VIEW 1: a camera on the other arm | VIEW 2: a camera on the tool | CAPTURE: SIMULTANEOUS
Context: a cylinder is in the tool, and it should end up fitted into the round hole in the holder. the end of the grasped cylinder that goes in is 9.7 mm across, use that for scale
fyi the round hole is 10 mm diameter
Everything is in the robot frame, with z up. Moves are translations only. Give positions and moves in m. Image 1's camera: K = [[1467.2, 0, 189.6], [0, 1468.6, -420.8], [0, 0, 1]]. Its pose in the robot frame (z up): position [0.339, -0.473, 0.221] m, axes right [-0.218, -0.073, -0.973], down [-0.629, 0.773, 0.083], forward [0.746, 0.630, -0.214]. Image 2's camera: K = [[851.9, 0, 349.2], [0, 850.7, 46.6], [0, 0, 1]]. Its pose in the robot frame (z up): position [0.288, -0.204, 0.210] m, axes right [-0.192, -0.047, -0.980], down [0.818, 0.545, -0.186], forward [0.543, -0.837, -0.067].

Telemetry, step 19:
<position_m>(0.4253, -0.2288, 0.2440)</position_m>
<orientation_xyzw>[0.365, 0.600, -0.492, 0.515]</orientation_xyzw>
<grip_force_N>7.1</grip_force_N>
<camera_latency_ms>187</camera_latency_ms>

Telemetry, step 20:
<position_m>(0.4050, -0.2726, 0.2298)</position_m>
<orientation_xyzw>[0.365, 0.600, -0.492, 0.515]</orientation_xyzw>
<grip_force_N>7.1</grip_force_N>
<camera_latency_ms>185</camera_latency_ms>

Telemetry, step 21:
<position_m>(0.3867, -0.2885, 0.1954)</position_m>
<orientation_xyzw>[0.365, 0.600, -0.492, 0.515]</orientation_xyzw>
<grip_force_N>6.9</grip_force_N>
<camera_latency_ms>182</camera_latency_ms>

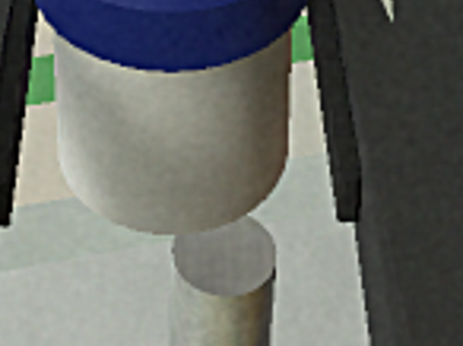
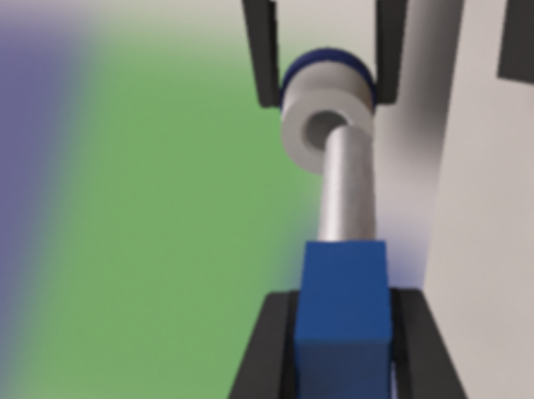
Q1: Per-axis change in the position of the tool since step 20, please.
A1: (-0.0183, -0.0159, -0.0344)

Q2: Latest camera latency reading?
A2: 182 ms

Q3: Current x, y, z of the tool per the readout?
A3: (0.3867, -0.2885, 0.1954)

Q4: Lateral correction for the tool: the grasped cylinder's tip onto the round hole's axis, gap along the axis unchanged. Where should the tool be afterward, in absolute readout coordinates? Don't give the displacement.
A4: (0.3894, -0.2877, 0.1995)

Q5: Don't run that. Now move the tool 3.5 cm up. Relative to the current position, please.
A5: (0.0000, 0.0000, 0.0350)
